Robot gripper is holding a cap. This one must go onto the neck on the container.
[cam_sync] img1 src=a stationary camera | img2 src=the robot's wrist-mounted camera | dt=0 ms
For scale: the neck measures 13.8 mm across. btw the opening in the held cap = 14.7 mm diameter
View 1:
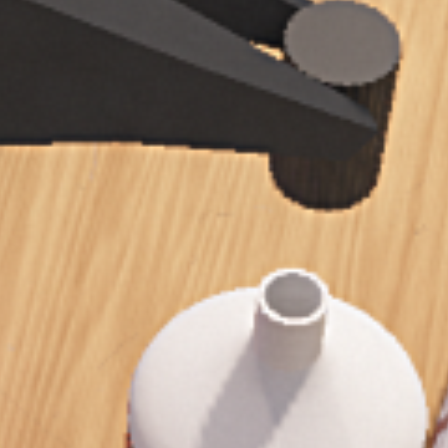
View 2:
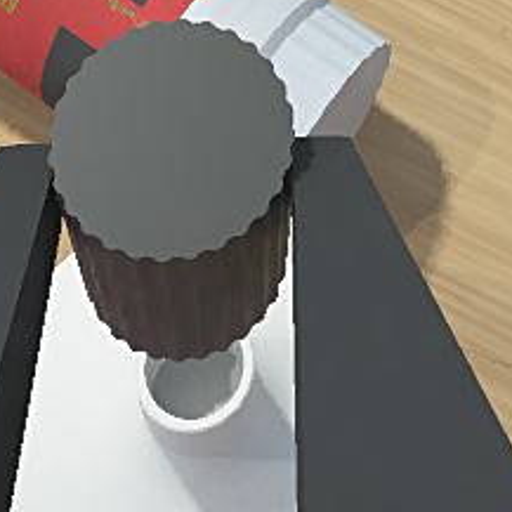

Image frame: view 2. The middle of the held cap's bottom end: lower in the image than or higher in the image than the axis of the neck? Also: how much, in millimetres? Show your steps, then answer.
Leading end at [186, 251], neck at [194, 365]
Gap along the axis ≈ 35.2 mm
Pushed straight on, it lands at [200, 343]
Its miss has a component of 21.3 px up in the image
Scale that way ≈ 9.52 px/mm
Offset = 21.3 / 9.52 = 2.2 mm
Final answer: Higher, 2.2 mm
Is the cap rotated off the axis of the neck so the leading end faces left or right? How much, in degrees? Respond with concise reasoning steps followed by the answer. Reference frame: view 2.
Leading end at [186, 251]
30 mm back along its center line: [173, 140]
If it were straight, that would be at [170, 140]
The difference has a component of 3.7 px right
At about 12.31 px/mm, that's 3.7 / 12.31 = 0.3 mm
Its top leans asin(0.3 / 30) = 1° that way, so its leading end points left
Final answer: Left, 1°
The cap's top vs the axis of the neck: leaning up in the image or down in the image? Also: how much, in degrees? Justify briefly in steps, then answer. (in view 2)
Leading end at [186, 251]
30 mm back along its center line: [173, 140]
If it were straight, that would be at [170, 140]
The difference has a component of 0.2 px up in the image
At about 12.24 px/mm, that's 0.2 / 12.24 = 0.0 mm
Its top leans asin(0.0 / 30) = 0° that way
Final answer: 0°
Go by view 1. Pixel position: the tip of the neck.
[293, 296]
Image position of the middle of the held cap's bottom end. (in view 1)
[323, 169]
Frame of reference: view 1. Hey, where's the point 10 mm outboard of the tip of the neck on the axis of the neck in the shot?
[298, 261]
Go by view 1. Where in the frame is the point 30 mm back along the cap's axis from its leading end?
[342, 48]
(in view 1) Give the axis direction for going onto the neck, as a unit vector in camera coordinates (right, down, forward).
[-0.04, 0.53, 0.85]
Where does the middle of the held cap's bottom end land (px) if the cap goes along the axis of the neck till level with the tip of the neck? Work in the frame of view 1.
[305, 295]
